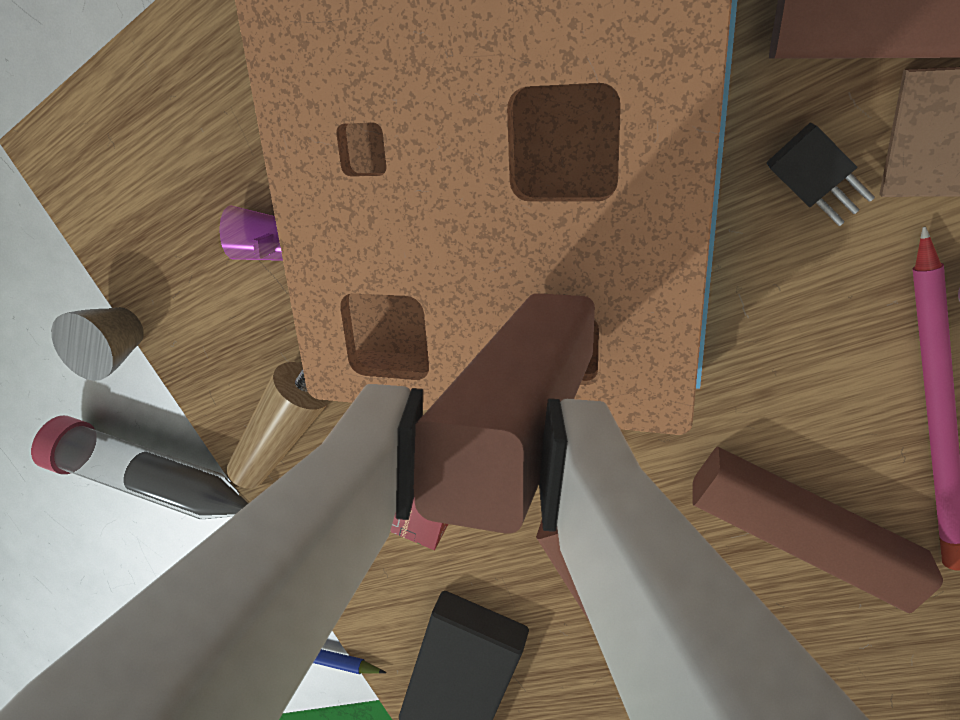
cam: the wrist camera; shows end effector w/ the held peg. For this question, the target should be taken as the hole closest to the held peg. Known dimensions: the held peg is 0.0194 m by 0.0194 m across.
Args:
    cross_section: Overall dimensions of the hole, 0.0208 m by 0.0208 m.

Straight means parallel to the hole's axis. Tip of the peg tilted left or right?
Right
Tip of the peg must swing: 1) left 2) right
1
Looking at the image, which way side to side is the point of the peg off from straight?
Right
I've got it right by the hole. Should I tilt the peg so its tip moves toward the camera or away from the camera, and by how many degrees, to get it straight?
Tip toward the camera, 4°
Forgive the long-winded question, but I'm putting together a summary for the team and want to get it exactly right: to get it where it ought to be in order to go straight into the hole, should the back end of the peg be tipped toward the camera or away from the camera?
Away
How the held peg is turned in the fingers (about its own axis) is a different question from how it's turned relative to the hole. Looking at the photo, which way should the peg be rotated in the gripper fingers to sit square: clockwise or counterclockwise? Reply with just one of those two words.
clockwise
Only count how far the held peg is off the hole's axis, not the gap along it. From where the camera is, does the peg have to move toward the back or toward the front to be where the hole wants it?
back
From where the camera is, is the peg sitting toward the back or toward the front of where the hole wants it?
front
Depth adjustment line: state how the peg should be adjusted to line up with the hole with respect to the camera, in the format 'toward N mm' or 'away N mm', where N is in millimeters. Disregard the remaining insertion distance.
away 8.6 mm
